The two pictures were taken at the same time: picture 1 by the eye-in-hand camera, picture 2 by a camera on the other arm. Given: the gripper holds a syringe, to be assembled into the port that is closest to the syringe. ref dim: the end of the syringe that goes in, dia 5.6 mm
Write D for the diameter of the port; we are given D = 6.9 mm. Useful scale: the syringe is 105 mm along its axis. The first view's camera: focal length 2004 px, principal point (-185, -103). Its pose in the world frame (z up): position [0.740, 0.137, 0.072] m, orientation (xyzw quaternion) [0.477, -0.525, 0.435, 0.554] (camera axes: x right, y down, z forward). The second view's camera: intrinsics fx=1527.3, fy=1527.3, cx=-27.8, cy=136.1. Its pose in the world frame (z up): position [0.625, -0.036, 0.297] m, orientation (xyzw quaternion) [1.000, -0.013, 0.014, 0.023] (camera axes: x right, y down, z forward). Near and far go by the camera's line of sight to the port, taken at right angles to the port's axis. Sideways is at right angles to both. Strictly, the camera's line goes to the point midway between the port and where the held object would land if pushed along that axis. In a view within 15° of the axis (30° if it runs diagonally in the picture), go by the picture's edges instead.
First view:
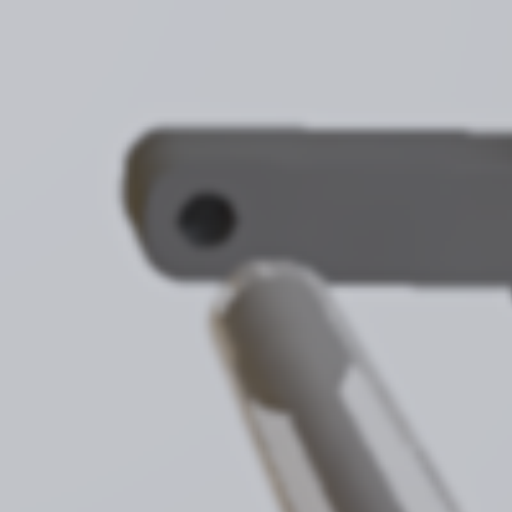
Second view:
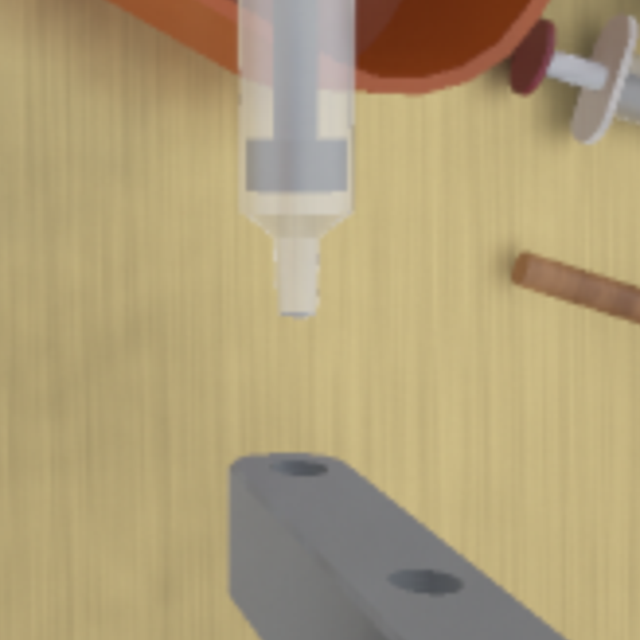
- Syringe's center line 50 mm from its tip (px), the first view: (357, 491)
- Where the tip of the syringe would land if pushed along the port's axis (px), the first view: (219, 228)
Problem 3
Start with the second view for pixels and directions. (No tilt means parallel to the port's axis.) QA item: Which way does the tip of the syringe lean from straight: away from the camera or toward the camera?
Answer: The tip leans 2° toward the camera.
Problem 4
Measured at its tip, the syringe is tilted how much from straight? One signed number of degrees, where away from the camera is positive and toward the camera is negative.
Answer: -2°
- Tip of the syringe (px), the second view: (297, 314)
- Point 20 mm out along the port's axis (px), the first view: (241, 278)
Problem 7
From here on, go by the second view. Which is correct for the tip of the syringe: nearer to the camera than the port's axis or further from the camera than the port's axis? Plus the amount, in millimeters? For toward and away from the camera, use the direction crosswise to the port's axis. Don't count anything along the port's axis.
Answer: Nearer, 1.7 mm
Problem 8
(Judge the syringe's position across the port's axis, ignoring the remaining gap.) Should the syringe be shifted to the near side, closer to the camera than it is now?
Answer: No
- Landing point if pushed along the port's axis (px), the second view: (295, 471)
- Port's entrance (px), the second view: (299, 468)
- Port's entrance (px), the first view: (207, 220)
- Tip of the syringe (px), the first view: (252, 282)
